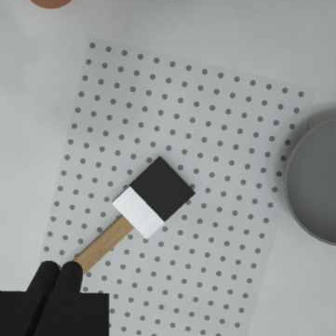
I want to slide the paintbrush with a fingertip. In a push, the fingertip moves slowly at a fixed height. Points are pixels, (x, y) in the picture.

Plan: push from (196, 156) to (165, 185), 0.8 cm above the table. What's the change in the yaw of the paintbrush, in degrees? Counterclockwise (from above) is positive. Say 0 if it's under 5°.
0
